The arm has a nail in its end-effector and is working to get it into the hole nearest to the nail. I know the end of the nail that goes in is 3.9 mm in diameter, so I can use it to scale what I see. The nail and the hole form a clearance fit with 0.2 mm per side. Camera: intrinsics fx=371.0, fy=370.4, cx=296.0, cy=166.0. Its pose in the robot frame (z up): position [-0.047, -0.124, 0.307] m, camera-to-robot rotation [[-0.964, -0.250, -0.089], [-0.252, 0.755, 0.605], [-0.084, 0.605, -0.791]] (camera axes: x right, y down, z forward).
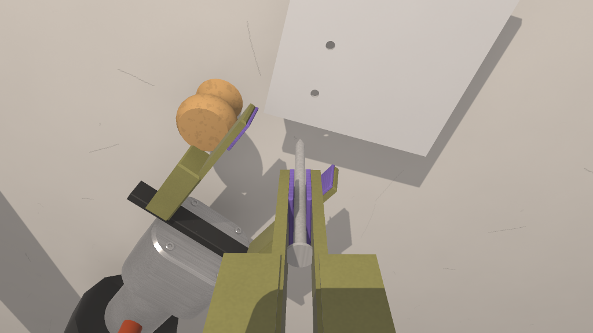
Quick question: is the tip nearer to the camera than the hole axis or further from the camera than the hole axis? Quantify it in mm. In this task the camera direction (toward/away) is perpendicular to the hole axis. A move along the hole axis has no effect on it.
Further, 5.8 mm
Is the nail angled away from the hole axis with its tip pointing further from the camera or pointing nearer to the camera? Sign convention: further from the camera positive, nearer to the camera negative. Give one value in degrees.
+6.0
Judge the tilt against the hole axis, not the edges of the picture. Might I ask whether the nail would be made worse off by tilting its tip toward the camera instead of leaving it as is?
No
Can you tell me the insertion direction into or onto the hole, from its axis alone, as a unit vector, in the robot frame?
[0.00, 0.00, -1.00]
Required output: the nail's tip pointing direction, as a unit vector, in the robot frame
[0.05, 0.11, -0.99]
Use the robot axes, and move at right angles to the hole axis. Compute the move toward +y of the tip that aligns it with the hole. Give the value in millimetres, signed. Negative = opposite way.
-6.4
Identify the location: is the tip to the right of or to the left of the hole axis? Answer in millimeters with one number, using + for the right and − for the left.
-4.2
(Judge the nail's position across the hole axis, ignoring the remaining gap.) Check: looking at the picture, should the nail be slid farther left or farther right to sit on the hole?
Farther right
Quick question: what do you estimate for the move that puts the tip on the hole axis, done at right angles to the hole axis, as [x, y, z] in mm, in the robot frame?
[-3.2, -6.4, 0.0]
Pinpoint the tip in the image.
(300, 139)
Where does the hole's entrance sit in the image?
(314, 93)
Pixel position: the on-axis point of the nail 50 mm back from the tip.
(300, 211)
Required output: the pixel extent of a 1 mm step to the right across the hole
2.0
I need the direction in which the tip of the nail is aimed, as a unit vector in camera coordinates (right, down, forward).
[0.01, -0.53, 0.85]
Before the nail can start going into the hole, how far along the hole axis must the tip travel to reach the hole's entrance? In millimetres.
33.9 mm
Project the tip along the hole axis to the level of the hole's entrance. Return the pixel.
(305, 102)
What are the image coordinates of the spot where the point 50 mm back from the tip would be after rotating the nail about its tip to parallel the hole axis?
(288, 222)
